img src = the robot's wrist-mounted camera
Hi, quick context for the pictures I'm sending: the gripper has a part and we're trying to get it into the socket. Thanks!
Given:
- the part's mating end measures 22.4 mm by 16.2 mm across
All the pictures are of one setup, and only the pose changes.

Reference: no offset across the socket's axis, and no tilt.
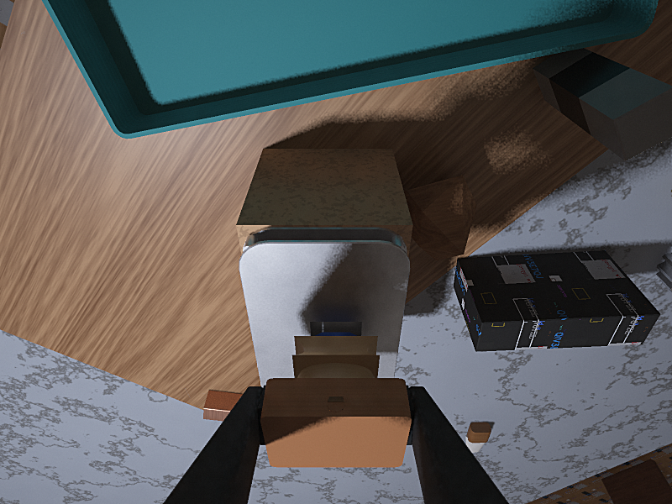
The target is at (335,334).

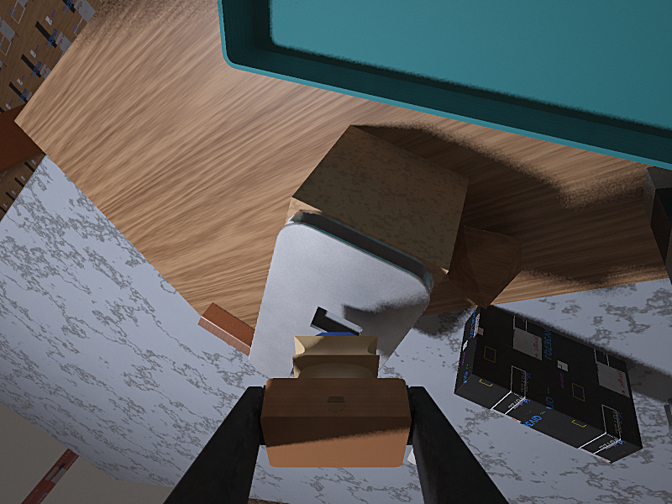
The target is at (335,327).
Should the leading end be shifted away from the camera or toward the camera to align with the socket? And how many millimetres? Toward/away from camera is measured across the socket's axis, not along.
away, 6 mm

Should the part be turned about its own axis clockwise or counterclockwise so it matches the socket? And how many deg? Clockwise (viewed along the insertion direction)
clockwise, 17 deg

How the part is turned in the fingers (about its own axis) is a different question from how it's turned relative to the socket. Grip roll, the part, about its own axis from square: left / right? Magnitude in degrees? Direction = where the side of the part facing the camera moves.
0 deg
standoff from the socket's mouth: 10 mm

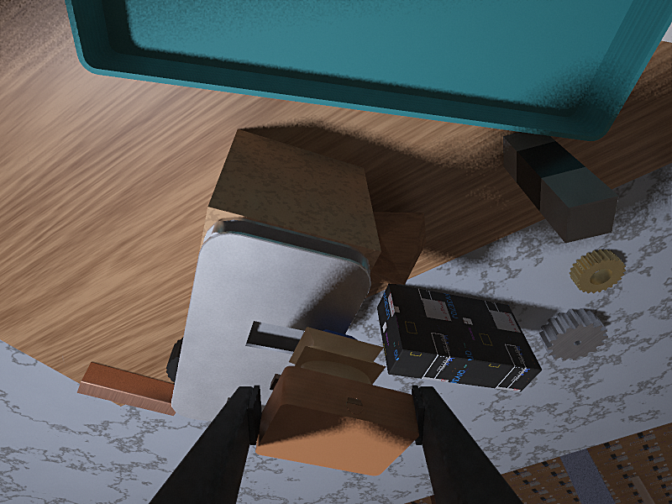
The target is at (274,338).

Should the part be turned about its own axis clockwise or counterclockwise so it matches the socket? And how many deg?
counterclockwise, 2 deg

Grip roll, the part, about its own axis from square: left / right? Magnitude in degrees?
right, 22 deg
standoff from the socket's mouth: 0 mm

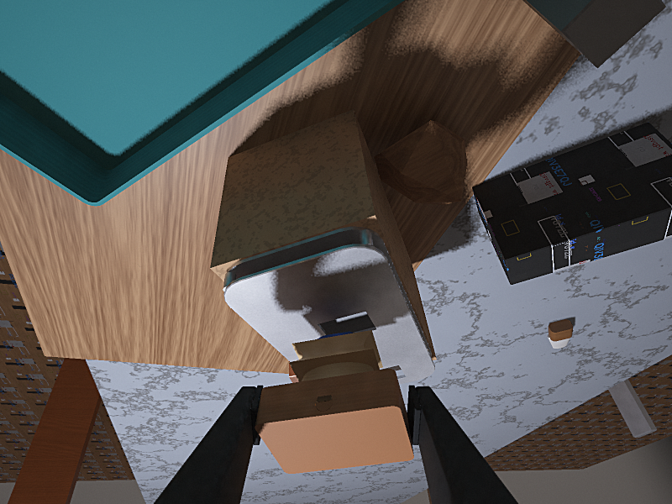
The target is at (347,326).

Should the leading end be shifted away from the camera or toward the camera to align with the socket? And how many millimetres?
0 mm

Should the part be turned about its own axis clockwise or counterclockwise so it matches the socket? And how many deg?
counterclockwise, 6 deg

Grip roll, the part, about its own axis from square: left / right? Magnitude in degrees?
left, 15 deg
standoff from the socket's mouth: 7 mm

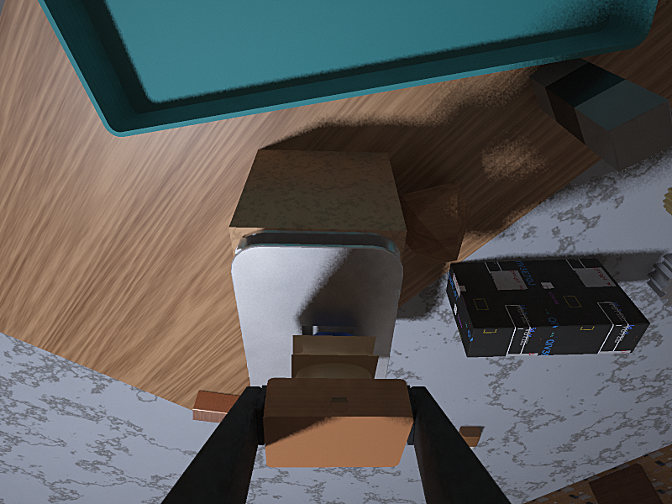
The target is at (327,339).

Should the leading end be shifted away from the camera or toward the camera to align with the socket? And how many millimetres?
away, 1 mm

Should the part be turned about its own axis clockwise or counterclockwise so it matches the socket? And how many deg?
counterclockwise, 2 deg

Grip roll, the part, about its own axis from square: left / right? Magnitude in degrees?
right, 4 deg
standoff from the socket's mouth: 0 mm

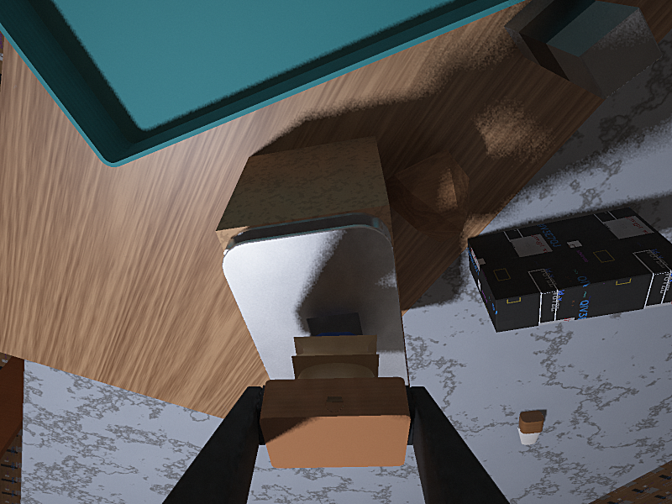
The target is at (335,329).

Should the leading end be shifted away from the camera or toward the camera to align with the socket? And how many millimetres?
toward, 5 mm

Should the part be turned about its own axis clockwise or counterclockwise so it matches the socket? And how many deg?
counterclockwise, 8 deg

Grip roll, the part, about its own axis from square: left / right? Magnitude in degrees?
left, 2 deg
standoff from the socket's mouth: 1 mm

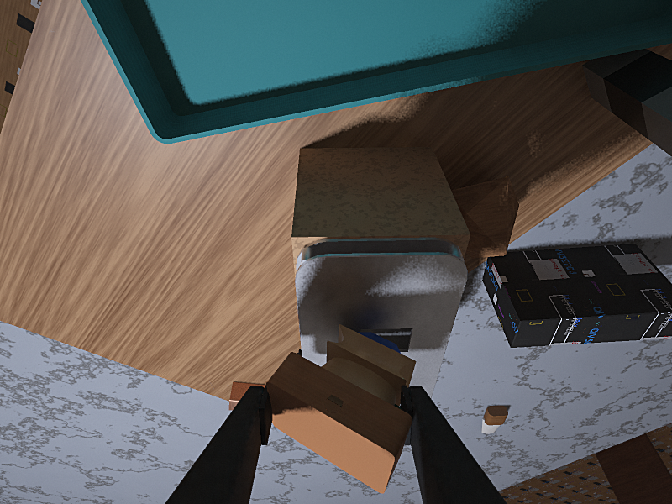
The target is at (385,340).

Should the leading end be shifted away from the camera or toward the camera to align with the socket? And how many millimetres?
away, 5 mm

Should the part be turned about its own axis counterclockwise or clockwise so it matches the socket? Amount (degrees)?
counterclockwise, 2 deg

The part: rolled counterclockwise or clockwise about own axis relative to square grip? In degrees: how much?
clockwise, 2 deg
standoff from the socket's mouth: 5 mm
